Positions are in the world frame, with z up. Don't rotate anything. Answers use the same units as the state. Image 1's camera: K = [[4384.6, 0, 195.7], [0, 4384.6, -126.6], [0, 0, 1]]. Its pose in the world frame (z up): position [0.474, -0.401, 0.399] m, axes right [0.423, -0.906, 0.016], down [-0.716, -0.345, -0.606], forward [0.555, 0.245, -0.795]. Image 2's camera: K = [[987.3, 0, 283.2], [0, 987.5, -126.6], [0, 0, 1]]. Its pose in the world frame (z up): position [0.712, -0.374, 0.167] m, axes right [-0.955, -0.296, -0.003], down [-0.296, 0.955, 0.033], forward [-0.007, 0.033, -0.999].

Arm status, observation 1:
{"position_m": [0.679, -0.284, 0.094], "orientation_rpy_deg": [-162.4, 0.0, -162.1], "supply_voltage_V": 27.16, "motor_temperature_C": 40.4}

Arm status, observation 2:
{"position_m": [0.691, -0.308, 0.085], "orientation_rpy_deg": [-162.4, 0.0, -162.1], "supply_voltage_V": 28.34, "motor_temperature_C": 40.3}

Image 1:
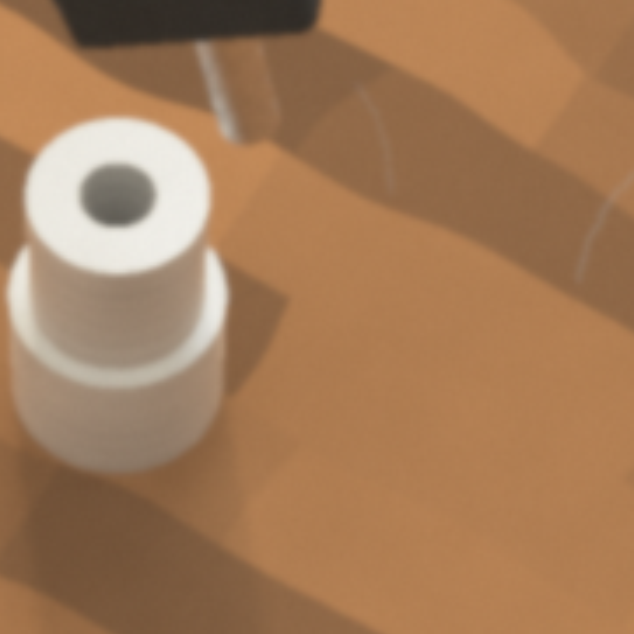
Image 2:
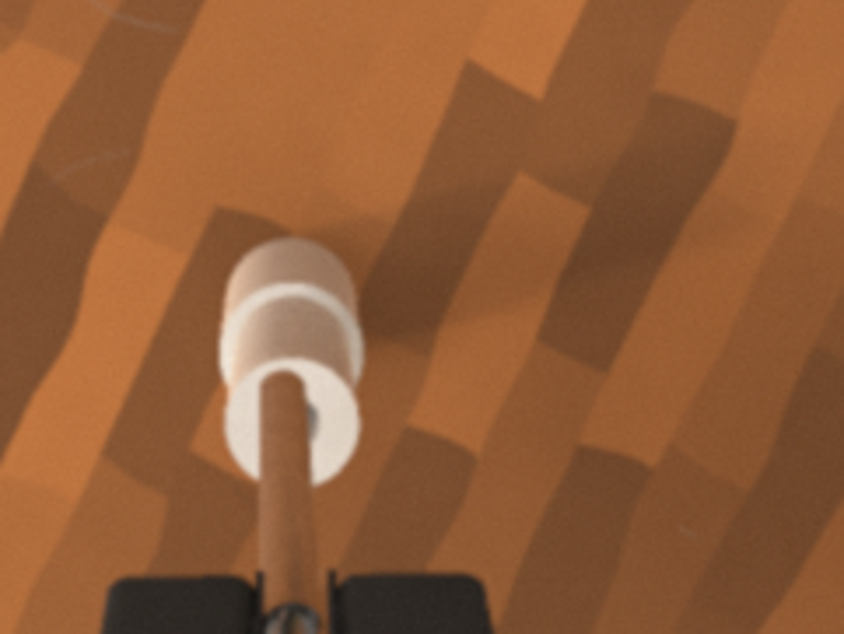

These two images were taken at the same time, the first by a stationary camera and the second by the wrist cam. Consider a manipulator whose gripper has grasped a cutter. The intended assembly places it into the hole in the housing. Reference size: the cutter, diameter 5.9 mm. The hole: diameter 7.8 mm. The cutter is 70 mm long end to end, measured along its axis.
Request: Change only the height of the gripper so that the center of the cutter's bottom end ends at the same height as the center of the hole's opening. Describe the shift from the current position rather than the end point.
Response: [0.000, 0.000, -0.014]
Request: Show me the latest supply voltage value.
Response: 28.34 V
